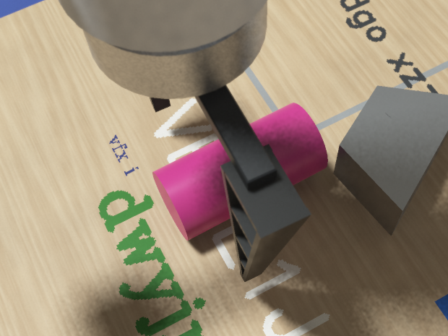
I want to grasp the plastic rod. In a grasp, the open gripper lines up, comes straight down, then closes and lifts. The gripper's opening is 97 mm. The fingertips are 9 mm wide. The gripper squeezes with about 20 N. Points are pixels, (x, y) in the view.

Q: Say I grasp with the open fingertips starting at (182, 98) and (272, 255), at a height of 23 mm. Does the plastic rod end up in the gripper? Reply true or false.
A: true
